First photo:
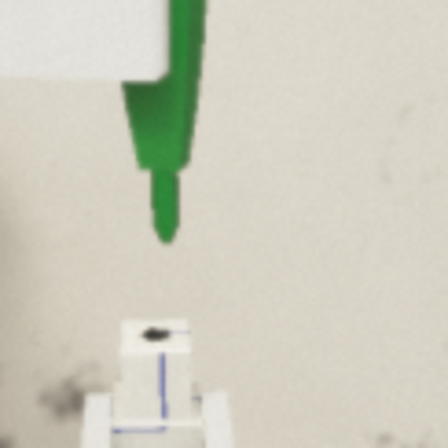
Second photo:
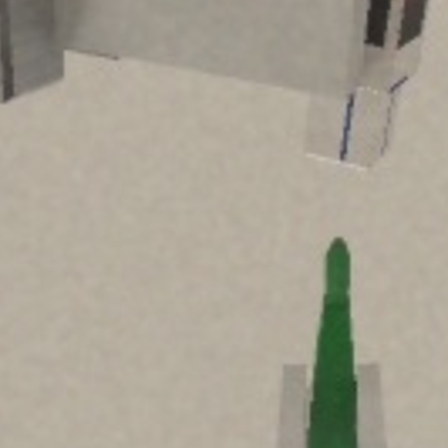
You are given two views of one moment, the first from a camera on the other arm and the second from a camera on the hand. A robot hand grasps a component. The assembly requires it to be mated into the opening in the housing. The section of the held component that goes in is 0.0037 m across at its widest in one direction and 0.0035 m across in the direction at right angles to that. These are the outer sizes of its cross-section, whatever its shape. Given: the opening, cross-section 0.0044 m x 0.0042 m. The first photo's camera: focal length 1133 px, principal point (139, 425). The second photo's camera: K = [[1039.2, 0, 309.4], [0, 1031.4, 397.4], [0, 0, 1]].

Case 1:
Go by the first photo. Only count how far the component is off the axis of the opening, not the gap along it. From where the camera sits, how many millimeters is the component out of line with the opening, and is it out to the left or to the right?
1.6 mm, to the right

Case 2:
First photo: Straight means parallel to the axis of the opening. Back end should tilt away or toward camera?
toward

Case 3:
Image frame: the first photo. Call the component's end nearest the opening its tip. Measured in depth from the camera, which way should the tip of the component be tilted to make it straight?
Away from the camera
